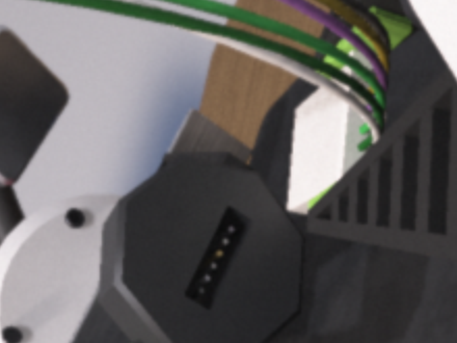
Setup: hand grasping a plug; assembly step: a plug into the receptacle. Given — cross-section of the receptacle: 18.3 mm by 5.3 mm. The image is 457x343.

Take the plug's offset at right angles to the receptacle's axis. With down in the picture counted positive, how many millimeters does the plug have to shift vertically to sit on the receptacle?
18.6 mm

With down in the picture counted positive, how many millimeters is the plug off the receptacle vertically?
-18.6 mm

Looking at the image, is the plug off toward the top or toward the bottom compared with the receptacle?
It's off toward the top of the image.

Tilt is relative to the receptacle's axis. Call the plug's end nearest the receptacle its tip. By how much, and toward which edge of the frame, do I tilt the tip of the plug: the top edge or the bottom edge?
6° toward the bottom edge

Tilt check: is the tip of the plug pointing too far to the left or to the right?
right

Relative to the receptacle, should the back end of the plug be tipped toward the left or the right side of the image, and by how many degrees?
Toward the right side, 3 degrees

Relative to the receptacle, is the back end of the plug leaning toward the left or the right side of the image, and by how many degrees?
Toward the left side, 3 degrees

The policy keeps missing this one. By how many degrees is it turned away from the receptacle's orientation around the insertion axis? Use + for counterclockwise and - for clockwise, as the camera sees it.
23°

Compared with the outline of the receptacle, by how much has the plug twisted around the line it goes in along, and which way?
Anticlockwise, 23°.

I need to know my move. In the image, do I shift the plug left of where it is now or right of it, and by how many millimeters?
Left of it, 15.6 mm

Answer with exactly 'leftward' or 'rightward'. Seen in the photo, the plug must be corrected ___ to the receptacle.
leftward
